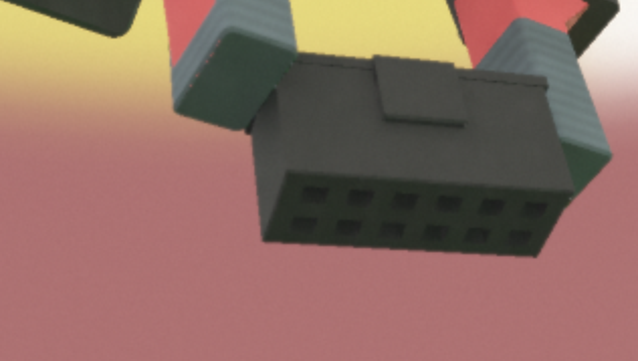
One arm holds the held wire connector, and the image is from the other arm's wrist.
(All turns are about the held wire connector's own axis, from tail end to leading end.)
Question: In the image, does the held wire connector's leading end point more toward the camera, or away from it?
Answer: toward
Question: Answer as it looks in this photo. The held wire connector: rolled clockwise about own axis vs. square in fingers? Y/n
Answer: no
